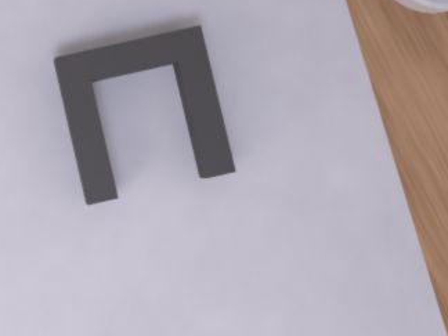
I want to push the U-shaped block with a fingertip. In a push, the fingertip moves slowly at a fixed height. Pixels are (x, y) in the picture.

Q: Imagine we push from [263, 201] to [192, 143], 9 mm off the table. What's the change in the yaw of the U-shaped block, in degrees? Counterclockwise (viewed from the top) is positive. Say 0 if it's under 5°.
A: 0
